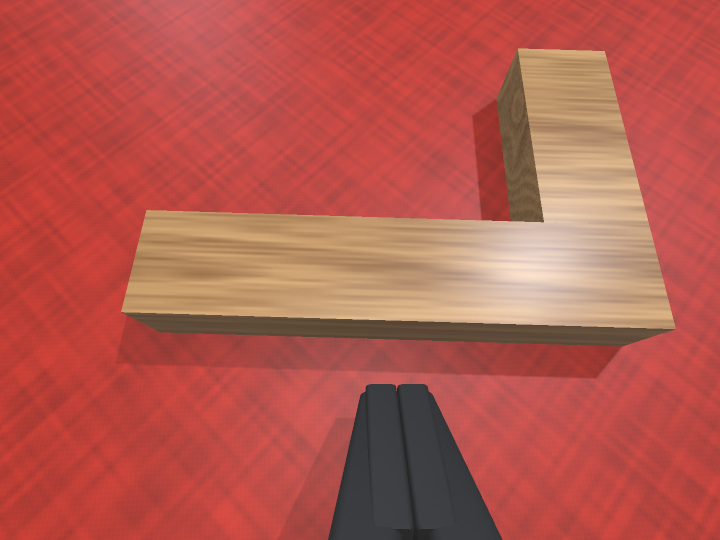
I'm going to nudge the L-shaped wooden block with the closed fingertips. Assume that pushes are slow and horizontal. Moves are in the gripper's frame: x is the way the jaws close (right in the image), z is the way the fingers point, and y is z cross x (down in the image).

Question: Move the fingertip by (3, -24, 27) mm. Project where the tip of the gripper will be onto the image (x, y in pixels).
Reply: (403, 258)

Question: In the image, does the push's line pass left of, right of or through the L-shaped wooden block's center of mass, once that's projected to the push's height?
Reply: Left of it

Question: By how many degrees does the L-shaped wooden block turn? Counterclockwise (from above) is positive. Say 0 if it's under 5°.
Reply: -7
